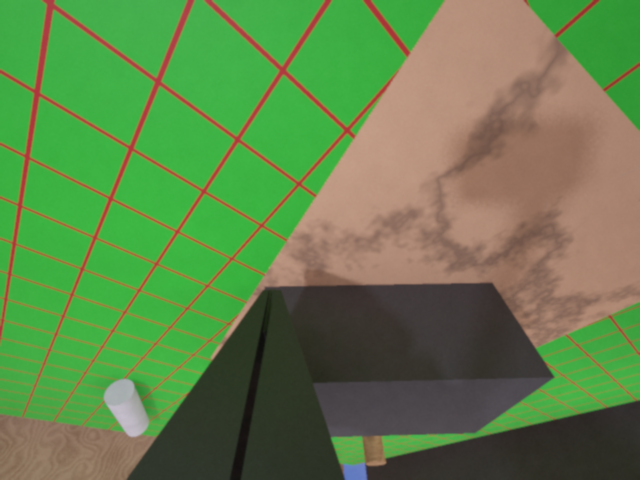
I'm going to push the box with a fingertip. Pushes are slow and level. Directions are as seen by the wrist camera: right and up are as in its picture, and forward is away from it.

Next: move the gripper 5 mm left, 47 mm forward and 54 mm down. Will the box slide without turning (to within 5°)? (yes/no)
no

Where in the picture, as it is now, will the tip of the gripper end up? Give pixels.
[278, 358]

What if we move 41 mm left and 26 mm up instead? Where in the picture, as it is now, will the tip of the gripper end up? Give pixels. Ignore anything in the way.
[198, 249]

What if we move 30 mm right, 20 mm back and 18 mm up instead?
[330, 268]

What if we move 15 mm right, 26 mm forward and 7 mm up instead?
[304, 277]

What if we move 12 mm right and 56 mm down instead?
[295, 400]

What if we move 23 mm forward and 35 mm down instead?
[280, 344]

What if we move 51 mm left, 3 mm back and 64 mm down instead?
[178, 418]
